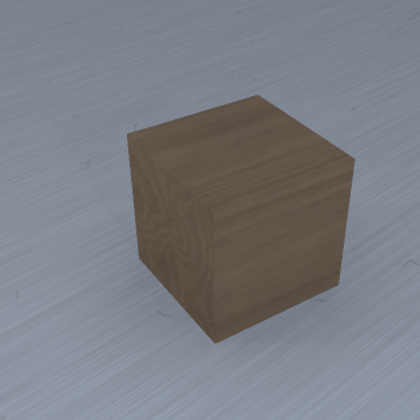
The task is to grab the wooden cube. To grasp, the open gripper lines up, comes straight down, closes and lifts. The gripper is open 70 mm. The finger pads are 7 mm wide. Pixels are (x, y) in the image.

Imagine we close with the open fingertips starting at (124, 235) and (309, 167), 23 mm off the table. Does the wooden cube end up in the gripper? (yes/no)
yes
